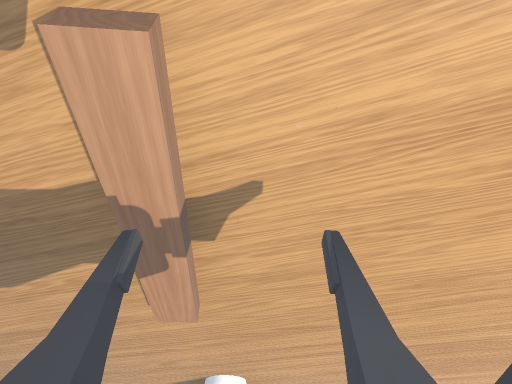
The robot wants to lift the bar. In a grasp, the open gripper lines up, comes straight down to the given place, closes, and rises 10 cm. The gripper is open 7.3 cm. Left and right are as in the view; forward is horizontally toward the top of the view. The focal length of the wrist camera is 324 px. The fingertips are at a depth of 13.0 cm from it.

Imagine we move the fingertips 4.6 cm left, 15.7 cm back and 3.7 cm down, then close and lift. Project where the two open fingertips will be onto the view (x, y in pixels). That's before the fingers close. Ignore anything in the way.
[145, 309] and [232, 309]

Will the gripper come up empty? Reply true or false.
false

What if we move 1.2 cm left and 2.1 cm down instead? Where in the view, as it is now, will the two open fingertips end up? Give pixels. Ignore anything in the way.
[126, 195] and [290, 196]

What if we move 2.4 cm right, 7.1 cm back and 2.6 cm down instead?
[219, 268] and [338, 269]

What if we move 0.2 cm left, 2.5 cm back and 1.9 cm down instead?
[160, 232] and [306, 232]
